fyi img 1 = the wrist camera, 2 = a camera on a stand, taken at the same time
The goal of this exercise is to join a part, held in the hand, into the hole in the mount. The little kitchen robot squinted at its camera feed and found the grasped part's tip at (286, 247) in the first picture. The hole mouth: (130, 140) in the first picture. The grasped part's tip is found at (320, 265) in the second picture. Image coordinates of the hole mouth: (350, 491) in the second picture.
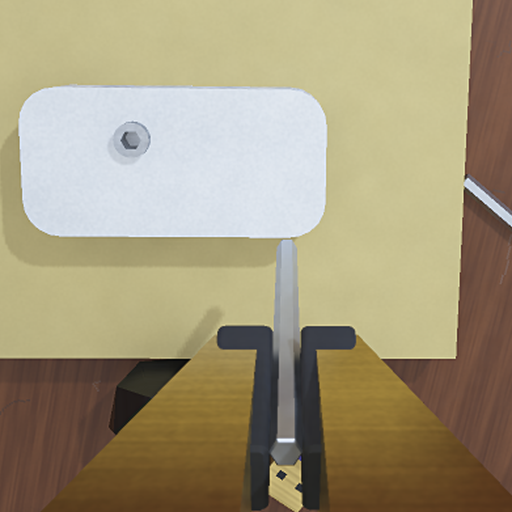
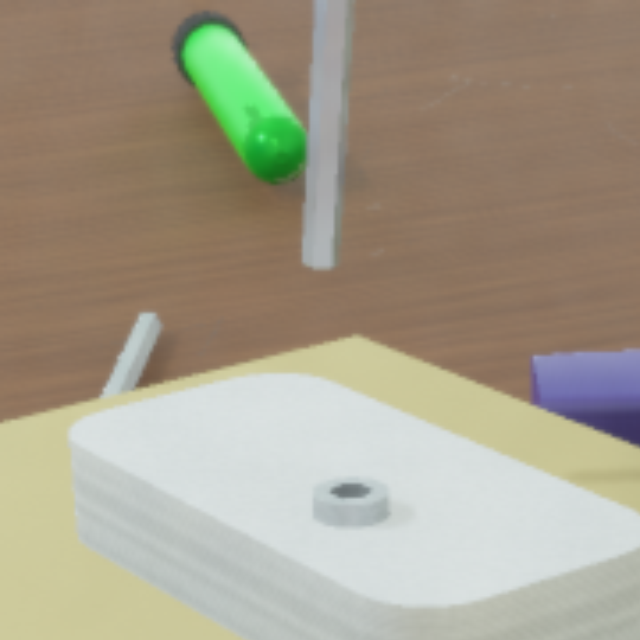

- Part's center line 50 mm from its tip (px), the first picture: (286, 407)
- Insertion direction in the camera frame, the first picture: [-0.03, -0.16, 0.99]
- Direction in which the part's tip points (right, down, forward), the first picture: [-0.03, -0.26, 0.97]
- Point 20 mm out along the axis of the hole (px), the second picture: (346, 255)
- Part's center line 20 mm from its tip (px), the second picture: (332, 45)
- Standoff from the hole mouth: 10 mm
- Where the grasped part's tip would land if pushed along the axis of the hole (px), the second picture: (322, 364)
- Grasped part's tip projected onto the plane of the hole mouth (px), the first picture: (287, 234)
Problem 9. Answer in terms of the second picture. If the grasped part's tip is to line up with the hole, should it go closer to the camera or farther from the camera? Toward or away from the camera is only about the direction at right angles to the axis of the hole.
Closer
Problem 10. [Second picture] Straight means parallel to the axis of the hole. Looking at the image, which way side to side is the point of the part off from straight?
Left
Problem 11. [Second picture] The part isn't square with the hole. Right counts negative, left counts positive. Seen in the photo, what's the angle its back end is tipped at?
-5°
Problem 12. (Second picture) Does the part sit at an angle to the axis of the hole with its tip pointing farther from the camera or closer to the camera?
Closer
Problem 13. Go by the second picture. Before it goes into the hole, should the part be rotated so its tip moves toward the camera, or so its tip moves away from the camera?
It should be rotated so its tip moves away from the camera.
